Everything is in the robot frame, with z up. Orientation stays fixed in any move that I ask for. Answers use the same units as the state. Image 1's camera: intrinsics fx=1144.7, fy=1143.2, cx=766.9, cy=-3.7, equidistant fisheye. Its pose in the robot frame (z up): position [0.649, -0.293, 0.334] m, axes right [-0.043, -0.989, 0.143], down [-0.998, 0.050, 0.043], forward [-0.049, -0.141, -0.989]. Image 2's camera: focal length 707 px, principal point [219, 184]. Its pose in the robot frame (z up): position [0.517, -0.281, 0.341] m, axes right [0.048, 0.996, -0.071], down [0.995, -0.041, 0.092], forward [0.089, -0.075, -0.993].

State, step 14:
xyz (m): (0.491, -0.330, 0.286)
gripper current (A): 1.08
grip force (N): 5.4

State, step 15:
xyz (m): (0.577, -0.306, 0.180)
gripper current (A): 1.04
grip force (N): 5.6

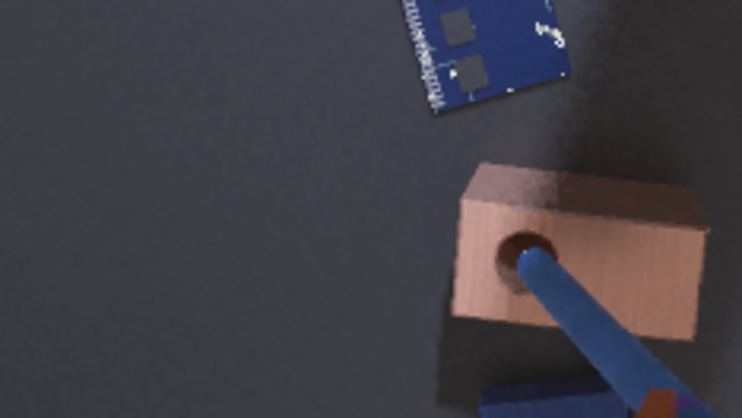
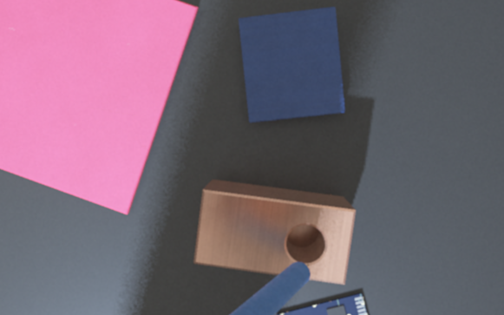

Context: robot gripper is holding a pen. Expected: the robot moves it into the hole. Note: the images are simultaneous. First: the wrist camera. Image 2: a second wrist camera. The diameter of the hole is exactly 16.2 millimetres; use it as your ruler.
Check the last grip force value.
5.6 N

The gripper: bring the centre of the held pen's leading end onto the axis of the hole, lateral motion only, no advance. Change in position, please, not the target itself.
(-0.006, 0.000, 0.000)

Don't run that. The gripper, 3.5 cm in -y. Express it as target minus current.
(0.000, -0.035, 0.000)
